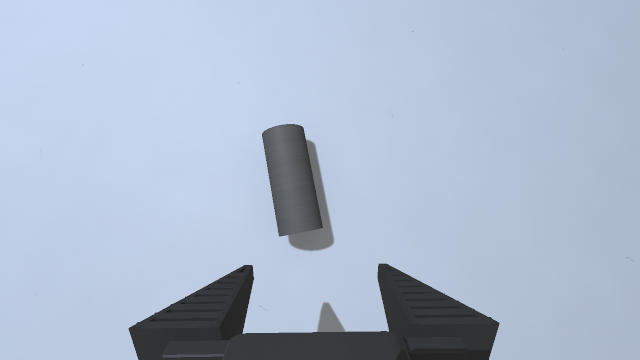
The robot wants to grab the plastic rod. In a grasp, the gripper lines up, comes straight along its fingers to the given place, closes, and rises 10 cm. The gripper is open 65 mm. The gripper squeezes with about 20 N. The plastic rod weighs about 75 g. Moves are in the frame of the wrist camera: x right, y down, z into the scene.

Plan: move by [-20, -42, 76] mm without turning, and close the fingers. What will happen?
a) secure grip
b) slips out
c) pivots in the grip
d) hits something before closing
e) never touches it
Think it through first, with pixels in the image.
Open fingertips: [250, 186] and [332, 186]
Their height above the table: 24 mm
Way in: clear.
The fingers overlap it by 15 mm from their tips.
Width at the pads: 34 mm
Once gripped, the pads press on it about 20° from head-on.
Weight: about 75 g
Center of mass: [291, 180]
The pads can hold that.
Answer: a
